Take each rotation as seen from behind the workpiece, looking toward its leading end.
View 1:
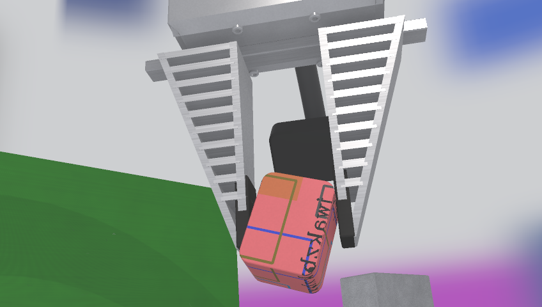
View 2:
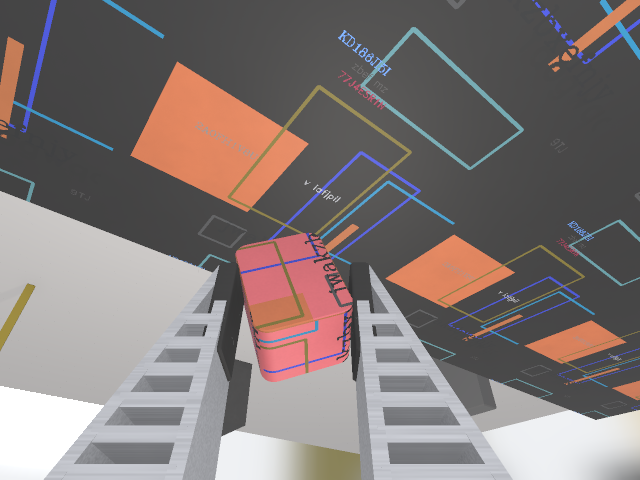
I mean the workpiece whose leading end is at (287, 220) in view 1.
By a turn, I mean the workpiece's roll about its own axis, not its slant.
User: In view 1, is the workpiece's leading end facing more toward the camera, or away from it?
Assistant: toward
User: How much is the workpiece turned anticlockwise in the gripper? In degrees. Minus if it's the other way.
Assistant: 18.4
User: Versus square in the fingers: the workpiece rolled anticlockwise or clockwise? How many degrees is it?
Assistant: anticlockwise, 18.4°
